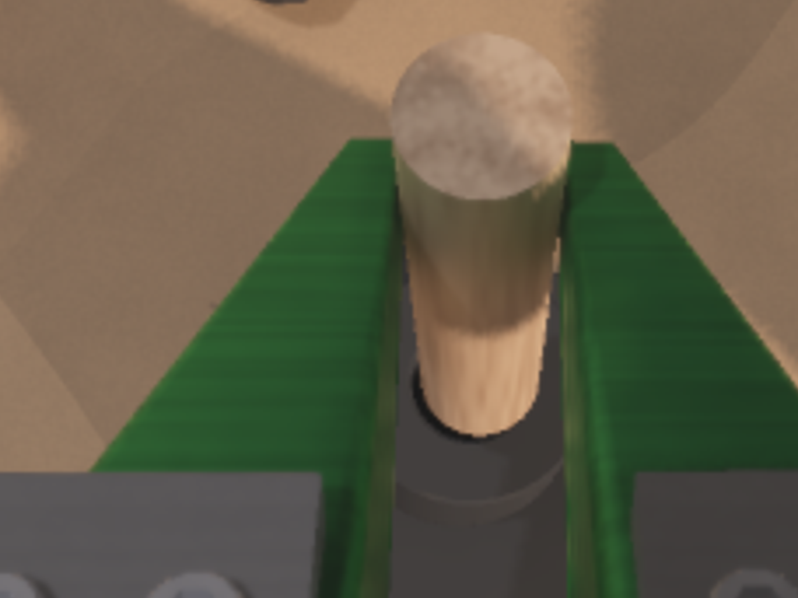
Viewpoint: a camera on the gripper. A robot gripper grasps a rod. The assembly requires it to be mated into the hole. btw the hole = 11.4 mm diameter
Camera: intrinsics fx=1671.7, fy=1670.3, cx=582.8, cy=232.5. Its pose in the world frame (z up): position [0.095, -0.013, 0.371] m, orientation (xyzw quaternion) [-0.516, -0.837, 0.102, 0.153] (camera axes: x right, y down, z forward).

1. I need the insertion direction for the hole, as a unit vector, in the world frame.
[0.00, 0.00, -1.00]
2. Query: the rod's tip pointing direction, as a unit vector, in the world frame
[-0.03, 0.09, -1.00]
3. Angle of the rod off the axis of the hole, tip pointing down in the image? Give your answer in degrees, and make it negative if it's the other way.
0.7
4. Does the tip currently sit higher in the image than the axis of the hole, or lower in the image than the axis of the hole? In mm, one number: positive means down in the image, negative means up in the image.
2.7
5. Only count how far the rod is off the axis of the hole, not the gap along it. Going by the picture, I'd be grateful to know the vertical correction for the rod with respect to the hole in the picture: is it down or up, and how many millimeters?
Up, 2.7 mm
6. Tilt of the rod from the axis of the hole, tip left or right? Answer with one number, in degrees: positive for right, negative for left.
5.2
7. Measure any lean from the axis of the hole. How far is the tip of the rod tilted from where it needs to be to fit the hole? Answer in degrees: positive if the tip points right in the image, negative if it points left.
+5.2°
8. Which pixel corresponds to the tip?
(480, 377)
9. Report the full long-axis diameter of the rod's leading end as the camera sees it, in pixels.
116
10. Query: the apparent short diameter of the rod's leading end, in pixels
112
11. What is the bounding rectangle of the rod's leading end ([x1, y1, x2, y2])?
[421, 322, 538, 434]
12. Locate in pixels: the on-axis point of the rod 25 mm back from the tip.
(480, 292)
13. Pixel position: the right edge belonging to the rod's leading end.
(538, 378)
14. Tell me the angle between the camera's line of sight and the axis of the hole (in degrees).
15.0
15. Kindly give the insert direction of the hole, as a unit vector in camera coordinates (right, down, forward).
[-0.15, 0.33, 0.93]
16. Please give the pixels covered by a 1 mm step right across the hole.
10.2
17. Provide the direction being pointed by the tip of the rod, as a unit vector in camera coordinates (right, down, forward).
[-0.06, 0.34, 0.94]
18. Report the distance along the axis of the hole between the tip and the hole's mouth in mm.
Hard to tell when looking along the axis: about 3 to 21 mm. A side view would help.
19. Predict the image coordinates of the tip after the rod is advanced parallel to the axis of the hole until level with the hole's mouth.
(468, 408)
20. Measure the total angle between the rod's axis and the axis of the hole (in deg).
5.3
